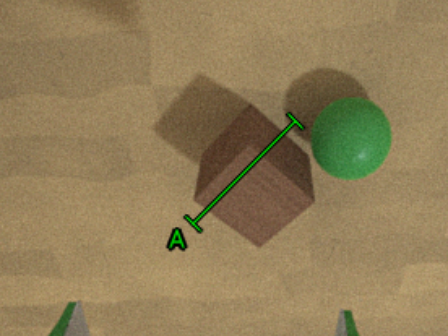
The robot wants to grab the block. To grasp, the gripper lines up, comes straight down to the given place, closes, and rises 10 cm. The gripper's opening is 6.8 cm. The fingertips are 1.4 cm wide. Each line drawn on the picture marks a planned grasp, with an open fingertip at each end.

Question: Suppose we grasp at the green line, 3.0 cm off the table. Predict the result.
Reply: It's held firmly, and lifts cleanly.
